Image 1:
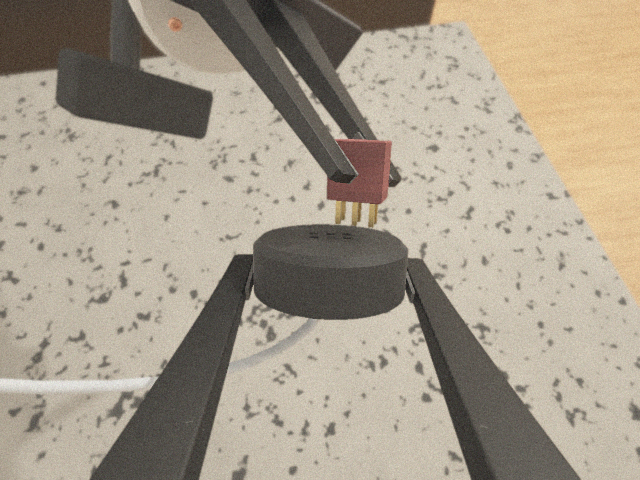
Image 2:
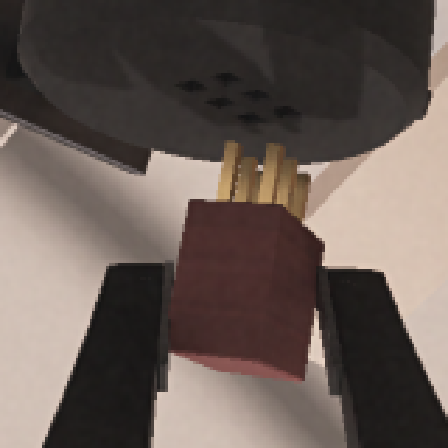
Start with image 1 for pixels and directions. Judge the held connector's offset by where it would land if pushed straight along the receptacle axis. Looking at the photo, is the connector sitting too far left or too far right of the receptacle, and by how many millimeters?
Too far right, 7.7 mm
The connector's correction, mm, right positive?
-7.7 mm
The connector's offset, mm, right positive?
7.7 mm
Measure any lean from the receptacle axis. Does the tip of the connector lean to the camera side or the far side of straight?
It leans to the far side, by 3°.
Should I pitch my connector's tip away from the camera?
No.
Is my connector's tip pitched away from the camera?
Yes.
